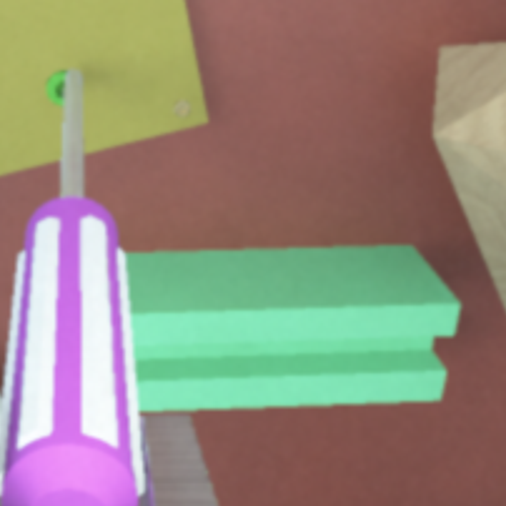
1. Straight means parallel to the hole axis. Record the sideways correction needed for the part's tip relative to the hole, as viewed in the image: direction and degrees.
Left, 5°

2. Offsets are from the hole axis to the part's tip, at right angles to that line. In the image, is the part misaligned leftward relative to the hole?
No

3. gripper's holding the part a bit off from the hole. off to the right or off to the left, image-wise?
to the right

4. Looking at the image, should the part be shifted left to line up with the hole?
Yes

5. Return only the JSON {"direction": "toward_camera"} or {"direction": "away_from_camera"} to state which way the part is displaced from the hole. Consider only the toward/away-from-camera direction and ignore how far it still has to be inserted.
{"direction": "toward_camera"}

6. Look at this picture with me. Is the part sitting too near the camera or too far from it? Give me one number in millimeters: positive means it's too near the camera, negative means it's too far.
+3 mm

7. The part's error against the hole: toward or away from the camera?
Toward
